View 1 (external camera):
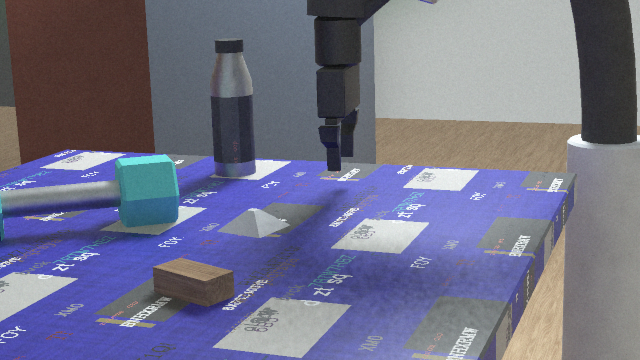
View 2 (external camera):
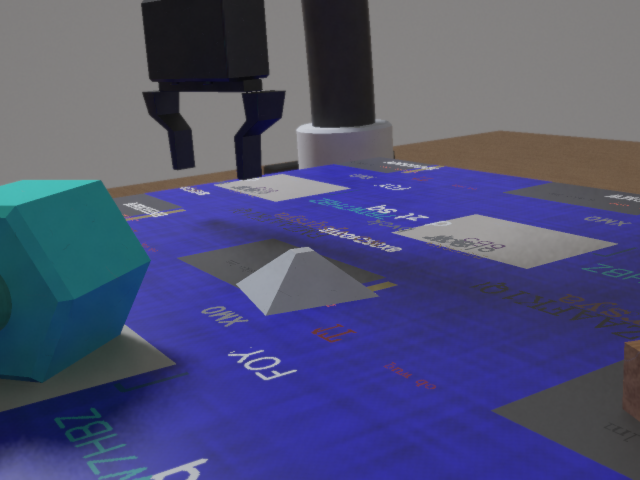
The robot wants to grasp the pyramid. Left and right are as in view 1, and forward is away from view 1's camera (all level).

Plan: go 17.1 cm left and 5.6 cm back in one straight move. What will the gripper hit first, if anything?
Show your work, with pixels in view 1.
Path of the gripper's tip: [340, 163] to [158, 181]
Height above the table: 2.9 cm to 2.9 cm
After 14.5 cm, a finger hits the dumbbell at [171, 161].
Answer: The dumbbell
